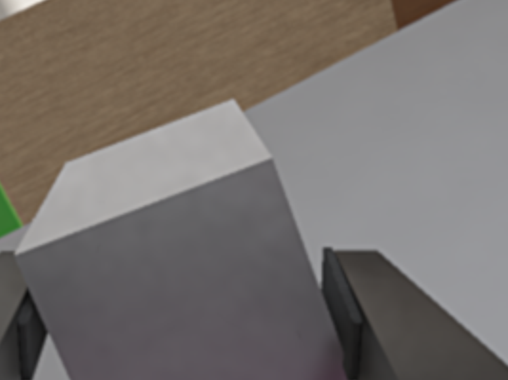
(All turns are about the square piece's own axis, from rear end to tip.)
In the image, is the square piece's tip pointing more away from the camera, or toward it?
away
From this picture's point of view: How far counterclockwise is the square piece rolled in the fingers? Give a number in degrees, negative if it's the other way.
21
